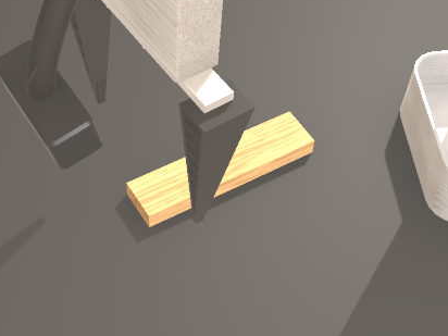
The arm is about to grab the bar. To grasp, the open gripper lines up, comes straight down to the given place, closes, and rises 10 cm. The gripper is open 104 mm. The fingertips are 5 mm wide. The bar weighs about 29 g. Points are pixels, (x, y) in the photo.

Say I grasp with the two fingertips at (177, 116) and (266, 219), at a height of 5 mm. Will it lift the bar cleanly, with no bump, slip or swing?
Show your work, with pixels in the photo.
Way in: clear.
The fingers overlap it by 7 mm from their tips.
Width at the pads: 30 mm
Once gripped, the pads press on it head-on.
Weight: about 29 g
Center of mass: (222, 167), 0 mm horizontally from the middle of where it's gripped
The pads can hold that.
Answer: Yes
